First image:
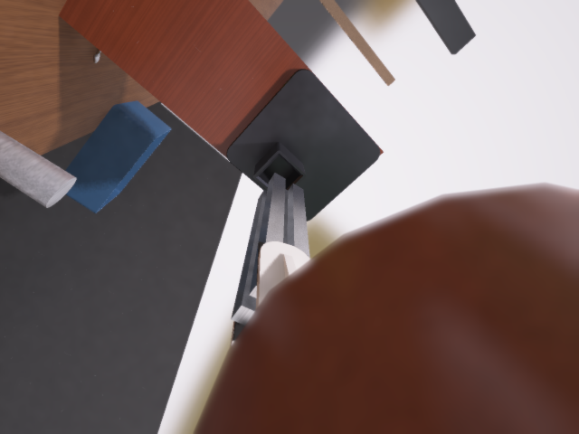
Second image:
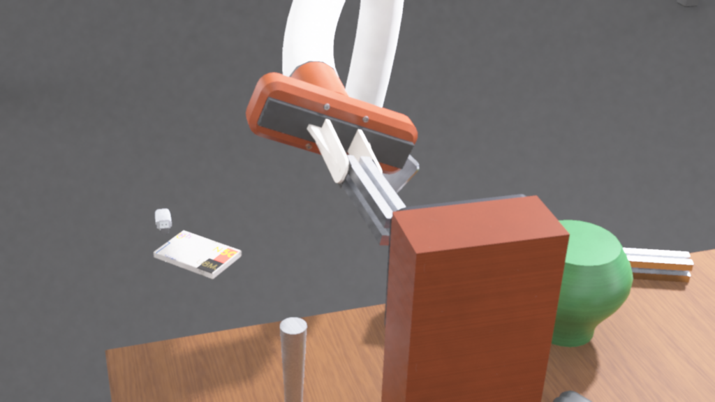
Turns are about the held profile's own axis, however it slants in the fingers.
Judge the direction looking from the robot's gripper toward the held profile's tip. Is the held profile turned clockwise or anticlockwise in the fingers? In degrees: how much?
11° clockwise
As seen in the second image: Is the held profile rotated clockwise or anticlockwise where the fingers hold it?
Anticlockwise
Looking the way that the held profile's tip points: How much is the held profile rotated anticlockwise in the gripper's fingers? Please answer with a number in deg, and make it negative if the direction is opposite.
-11
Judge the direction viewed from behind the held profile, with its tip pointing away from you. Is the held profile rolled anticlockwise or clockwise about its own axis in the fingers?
Clockwise
